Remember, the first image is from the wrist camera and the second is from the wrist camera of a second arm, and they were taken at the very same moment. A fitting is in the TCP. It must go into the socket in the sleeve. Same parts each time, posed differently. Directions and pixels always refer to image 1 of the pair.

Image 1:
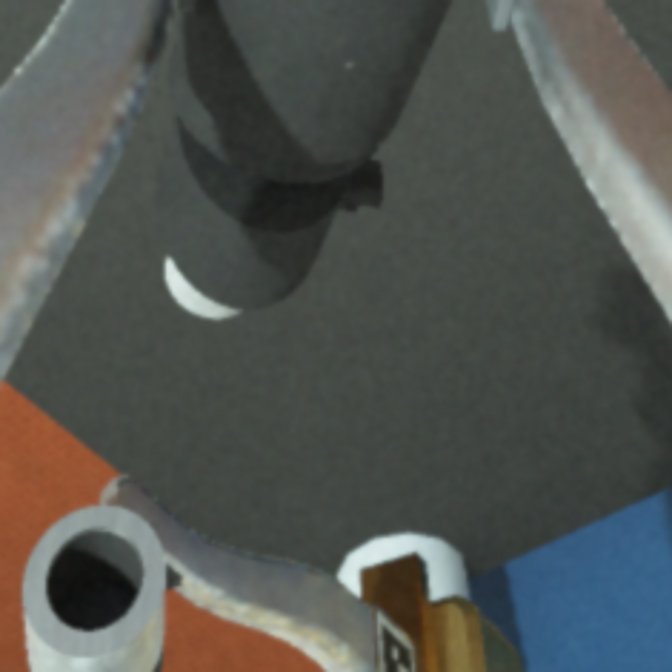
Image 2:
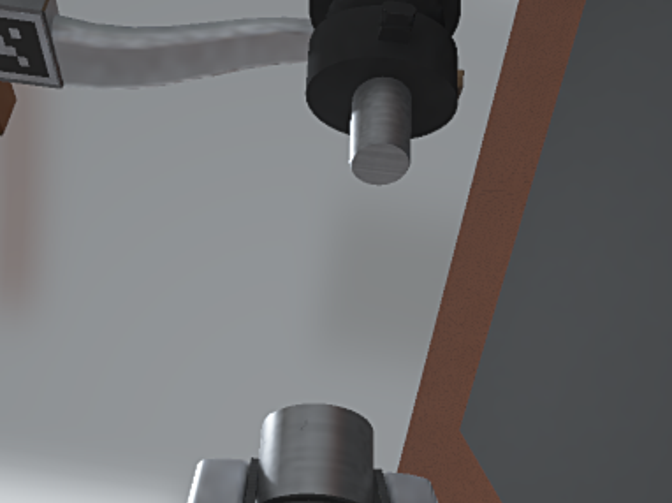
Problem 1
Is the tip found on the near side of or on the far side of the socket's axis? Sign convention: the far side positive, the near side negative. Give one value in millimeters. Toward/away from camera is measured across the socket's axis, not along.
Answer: 6

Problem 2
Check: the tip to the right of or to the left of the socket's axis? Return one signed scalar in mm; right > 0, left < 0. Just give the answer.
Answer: 13

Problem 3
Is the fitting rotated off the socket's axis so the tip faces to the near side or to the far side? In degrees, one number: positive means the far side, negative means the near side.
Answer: 2

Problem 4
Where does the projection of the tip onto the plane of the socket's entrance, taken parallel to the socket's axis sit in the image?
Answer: (197, 518)

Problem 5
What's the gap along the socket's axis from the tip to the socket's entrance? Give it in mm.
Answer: 49 mm

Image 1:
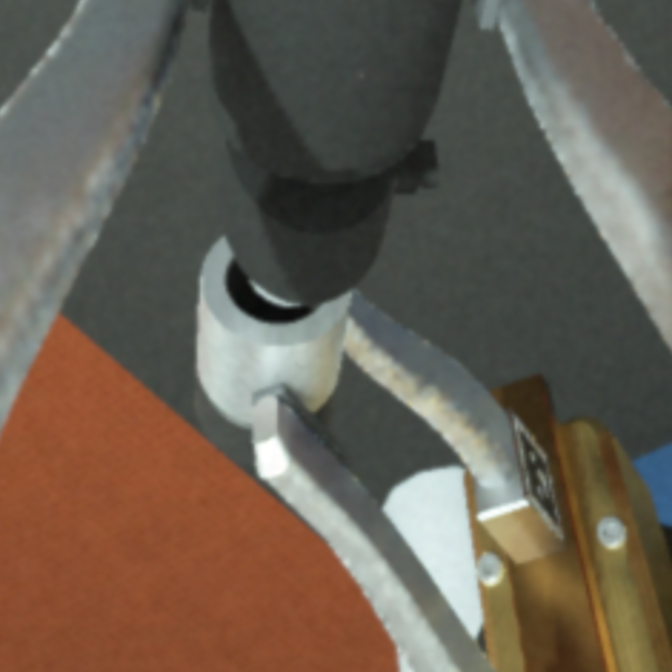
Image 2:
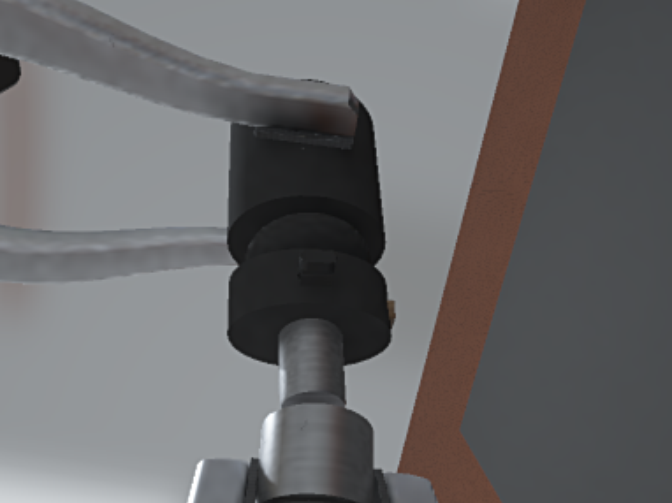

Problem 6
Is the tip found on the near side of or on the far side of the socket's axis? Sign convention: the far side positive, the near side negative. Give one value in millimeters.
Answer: -1

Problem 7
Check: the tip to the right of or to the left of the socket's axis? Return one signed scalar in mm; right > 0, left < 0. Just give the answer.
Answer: 2

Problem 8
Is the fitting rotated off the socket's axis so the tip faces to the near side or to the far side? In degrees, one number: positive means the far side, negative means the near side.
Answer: 4

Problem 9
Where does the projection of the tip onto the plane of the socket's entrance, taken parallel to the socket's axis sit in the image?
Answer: (289, 287)

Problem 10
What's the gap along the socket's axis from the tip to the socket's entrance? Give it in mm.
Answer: 4 mm

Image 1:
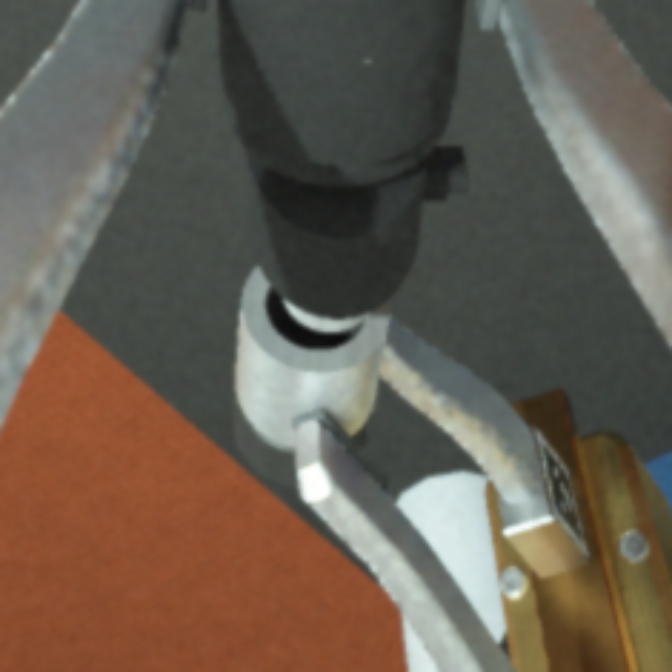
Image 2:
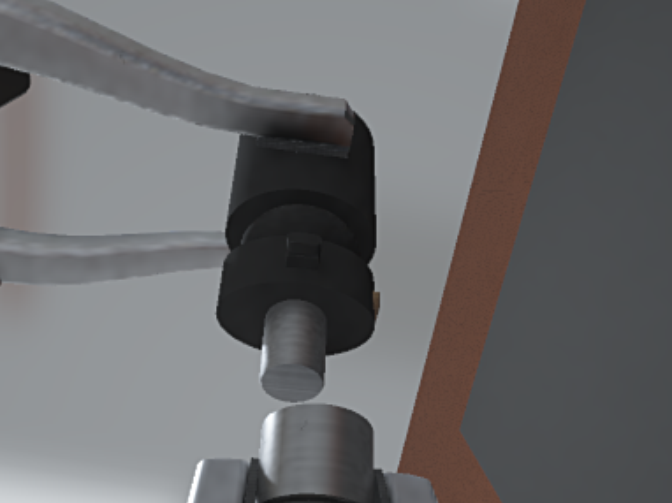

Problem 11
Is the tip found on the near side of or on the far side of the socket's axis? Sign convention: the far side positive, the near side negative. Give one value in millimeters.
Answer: -5

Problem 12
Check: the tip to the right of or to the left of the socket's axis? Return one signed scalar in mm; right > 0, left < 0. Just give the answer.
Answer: 1

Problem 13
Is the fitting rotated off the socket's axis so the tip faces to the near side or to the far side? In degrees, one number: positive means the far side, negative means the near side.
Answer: 1

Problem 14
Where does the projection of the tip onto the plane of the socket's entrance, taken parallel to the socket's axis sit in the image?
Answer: (323, 339)

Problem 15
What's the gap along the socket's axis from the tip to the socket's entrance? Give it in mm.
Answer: 8 mm
